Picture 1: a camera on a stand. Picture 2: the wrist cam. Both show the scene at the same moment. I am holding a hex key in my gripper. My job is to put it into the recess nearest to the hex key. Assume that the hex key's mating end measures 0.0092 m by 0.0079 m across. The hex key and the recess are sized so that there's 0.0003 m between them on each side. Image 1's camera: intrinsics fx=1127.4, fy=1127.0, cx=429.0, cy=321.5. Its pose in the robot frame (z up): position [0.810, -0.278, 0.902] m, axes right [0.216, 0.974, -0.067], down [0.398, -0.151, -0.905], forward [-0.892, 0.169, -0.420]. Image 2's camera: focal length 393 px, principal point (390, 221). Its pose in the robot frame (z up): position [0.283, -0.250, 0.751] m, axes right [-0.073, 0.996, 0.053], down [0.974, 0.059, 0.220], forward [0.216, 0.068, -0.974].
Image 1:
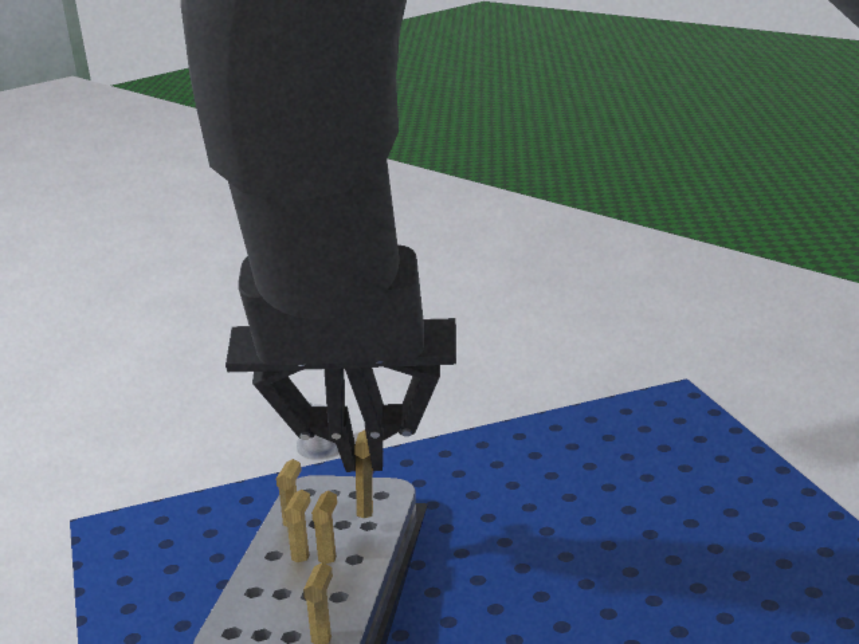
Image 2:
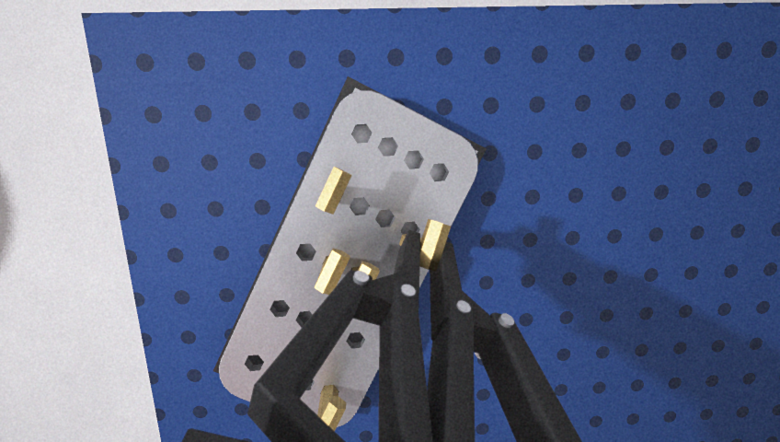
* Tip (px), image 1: (364, 515)
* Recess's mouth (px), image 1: (368, 526)
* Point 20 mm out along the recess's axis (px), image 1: (365, 492)
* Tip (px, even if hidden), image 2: (408, 241)
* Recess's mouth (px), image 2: (410, 230)
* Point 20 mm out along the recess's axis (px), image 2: (416, 238)
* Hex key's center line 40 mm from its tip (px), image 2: (430, 256)
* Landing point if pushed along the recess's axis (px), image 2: (406, 237)
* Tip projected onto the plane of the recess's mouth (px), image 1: (366, 530)

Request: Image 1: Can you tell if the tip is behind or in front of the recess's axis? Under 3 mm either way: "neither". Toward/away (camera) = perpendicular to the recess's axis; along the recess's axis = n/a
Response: In front

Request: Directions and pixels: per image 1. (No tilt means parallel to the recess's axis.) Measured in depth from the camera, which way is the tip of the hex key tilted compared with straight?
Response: Toward the camera

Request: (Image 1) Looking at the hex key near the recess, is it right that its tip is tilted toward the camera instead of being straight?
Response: Yes

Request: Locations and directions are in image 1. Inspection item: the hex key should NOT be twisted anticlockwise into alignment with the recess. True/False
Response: True

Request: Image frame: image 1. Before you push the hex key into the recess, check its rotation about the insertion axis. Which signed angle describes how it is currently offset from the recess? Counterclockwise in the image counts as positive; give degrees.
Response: +8°

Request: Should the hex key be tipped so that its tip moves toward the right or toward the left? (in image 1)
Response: Its tip should move toward the right.

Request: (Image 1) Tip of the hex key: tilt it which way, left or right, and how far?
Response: 4° to the right

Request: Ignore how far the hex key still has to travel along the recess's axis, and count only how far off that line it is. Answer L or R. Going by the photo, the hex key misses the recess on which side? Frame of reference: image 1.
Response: L

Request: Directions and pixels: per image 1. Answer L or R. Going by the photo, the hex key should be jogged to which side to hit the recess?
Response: R

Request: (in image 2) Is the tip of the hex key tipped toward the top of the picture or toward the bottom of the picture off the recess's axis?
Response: Down

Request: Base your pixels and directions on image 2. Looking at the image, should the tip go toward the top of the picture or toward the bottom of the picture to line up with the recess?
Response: Up

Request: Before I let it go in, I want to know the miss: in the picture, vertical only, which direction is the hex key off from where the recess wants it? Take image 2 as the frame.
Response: Down
